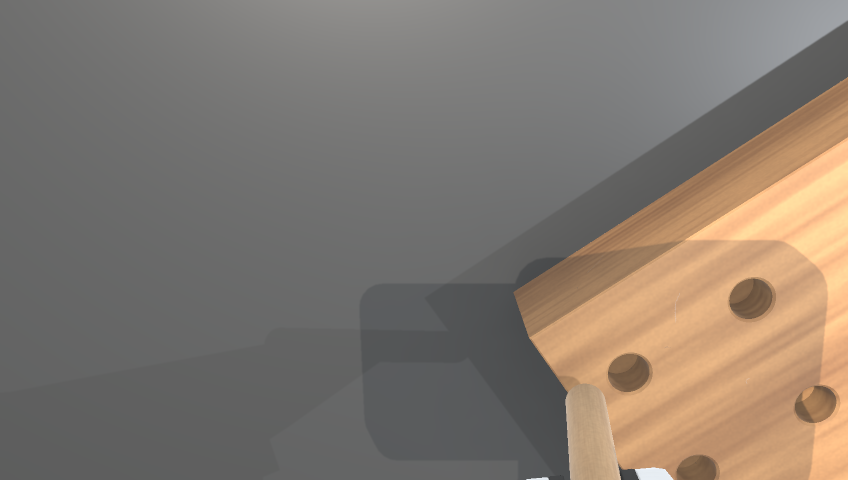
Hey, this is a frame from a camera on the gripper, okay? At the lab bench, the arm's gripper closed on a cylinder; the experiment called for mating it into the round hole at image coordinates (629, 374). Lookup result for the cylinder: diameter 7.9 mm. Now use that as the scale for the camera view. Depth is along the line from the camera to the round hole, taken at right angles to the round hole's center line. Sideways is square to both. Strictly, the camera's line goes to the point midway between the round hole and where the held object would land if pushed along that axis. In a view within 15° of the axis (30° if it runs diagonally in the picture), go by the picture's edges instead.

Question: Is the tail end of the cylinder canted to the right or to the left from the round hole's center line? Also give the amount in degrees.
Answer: 6° left

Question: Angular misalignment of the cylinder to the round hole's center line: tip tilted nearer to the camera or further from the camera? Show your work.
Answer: If it were straight, the cylinder would be seen about 30° from end-on
It's seen about 22° from end-on
Its tail end leans 30 - 22 = 8° nearer to the camera, so its tip points further from the camera
Answer: Further
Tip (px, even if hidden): (585, 400)
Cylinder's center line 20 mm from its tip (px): (590, 444)
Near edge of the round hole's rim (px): (620, 357)
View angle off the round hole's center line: 29°
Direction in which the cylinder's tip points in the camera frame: [0.16, -0.18, 0.97]
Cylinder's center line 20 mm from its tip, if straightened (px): (608, 453)
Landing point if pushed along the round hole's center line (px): (581, 392)
